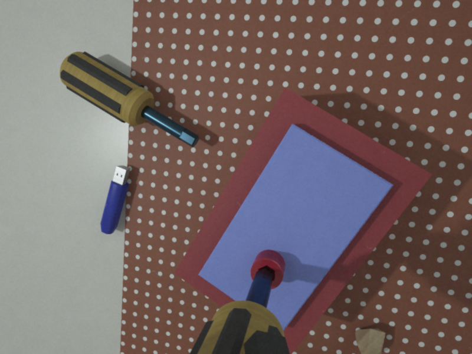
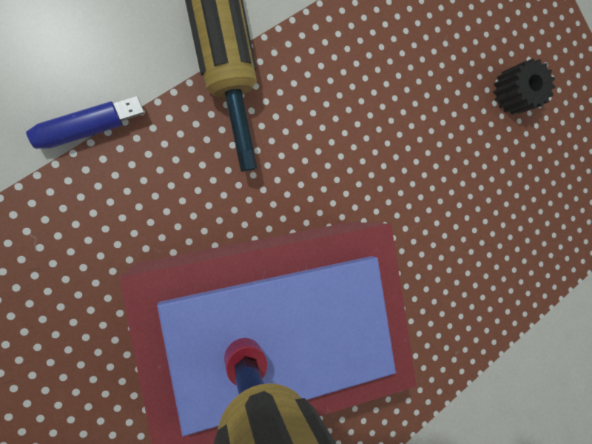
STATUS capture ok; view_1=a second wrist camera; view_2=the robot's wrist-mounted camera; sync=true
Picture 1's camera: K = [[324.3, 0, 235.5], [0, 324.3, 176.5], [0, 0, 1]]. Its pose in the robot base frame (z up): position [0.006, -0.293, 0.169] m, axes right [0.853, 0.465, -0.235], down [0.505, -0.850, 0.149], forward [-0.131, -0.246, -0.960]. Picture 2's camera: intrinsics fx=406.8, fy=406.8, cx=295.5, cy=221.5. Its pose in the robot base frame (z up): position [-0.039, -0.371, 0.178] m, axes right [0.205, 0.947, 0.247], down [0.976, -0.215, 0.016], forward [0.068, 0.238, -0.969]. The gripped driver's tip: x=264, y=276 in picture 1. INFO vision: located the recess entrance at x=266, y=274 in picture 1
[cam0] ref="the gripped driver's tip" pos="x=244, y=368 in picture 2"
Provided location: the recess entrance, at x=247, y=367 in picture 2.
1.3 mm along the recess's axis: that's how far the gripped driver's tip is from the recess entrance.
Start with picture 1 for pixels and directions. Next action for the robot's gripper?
Roll the gripped driver 3 degrees anticlockwise, as seen from its rear end. Move the gripped driver 1 mm to the right and 1 mm toward the viewer. Then guide it straight in.
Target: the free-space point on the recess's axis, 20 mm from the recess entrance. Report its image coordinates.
x=259, y=295
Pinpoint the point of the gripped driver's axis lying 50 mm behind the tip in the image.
x=242, y=347
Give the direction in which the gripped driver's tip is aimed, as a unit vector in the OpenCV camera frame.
[0.22, -0.16, 0.96]
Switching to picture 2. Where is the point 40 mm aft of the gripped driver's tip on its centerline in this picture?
x=262, y=423
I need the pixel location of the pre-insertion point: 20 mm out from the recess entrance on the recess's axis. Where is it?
x=255, y=389
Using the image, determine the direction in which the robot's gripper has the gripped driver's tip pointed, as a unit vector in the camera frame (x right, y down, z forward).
[-0.25, -0.03, 0.97]
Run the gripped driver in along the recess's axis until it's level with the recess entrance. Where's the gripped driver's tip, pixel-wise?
x=244, y=367
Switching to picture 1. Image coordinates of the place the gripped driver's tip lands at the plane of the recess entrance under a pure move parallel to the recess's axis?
x=264, y=275
